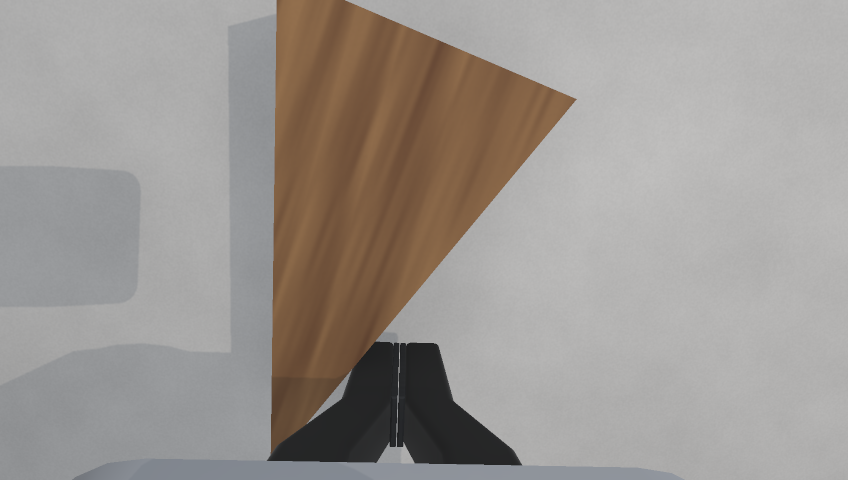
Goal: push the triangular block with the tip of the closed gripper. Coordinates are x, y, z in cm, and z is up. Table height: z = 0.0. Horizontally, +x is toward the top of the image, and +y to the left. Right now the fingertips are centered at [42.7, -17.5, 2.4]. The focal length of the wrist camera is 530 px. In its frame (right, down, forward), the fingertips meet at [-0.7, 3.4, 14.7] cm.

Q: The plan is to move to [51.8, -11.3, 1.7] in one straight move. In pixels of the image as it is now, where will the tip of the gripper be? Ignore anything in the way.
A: [138, 12]

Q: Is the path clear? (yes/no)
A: no
